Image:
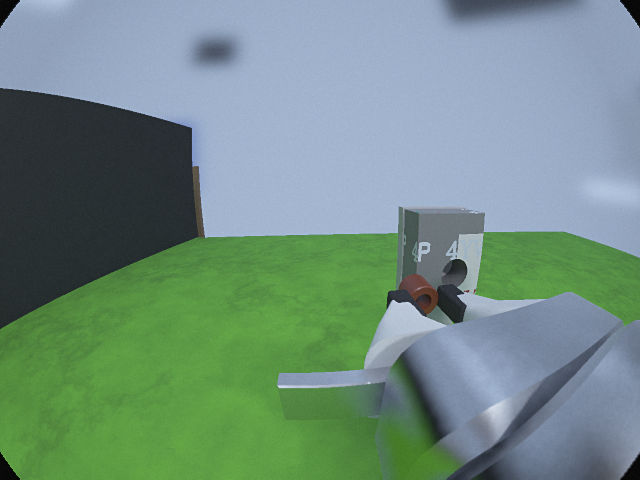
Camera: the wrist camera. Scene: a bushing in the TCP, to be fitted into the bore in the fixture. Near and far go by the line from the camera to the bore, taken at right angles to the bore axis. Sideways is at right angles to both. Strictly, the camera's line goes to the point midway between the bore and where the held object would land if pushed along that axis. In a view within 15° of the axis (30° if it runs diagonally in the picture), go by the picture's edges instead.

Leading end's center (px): (412, 288)
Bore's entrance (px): (454, 274)
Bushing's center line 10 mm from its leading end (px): (418, 295)
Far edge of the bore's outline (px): (463, 282)
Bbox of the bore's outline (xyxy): [441, 258, 467, 288]
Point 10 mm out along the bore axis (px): (462, 279)
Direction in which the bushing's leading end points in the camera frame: [0.04, -0.22, 0.98]
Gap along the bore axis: 7 mm
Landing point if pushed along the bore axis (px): (409, 284)
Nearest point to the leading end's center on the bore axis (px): (459, 277)
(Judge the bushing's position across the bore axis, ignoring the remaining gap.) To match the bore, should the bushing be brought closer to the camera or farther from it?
Farther
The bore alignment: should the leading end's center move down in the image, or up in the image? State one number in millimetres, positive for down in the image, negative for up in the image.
-24
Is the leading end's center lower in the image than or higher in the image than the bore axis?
Lower
